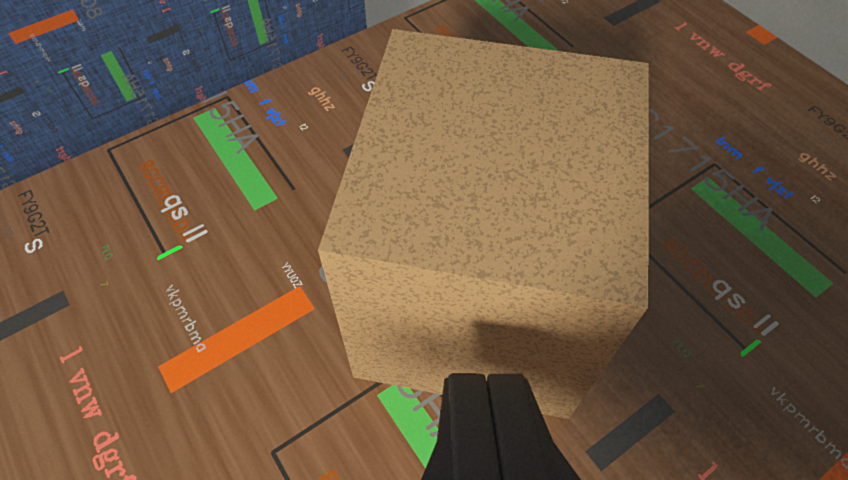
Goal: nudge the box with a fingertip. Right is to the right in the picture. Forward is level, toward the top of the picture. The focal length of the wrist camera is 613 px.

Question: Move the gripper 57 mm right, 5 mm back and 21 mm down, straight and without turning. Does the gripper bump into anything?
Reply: No
